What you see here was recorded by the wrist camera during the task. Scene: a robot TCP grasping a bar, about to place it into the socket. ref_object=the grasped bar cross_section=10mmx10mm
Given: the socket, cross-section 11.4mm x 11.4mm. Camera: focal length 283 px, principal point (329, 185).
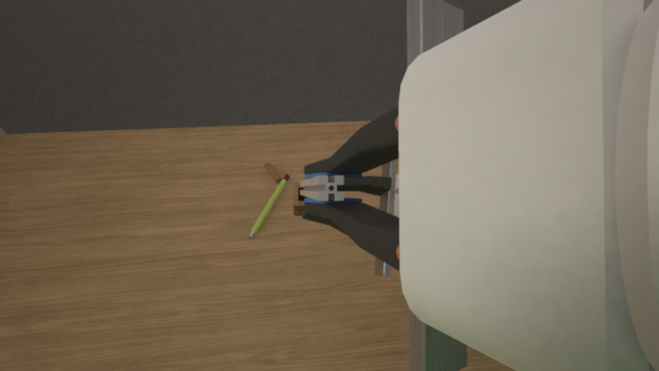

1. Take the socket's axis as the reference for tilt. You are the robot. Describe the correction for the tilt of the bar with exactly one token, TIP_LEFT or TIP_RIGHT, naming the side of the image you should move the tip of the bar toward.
TIP_RIGHT

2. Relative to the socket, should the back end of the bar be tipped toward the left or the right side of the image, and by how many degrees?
Toward the left side, 4.7 degrees

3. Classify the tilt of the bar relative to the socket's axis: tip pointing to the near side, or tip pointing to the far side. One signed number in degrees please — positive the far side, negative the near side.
16.1

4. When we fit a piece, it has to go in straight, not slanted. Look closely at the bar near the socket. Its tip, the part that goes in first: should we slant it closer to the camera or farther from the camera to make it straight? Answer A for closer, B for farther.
A

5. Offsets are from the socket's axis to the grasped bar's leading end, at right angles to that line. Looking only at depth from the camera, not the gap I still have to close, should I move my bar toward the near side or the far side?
Toward the near side.

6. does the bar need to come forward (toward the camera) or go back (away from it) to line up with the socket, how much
forward, 4 mm
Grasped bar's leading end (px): (306, 188)
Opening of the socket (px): (305, 194)
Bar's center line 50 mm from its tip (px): (313, 188)
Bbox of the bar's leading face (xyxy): [300, 182, 312, 194]
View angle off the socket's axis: 14.7°
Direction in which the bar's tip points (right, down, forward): [-0.17, 0.01, 0.99]

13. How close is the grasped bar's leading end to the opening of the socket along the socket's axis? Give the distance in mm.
Unclear from nearly end-on: about 0 to 23 mm. A side view would settle it.
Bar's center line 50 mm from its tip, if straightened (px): (305, 166)
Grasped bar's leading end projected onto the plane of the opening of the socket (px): (306, 189)
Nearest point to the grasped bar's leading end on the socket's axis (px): (305, 192)
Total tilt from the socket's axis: 16.7°
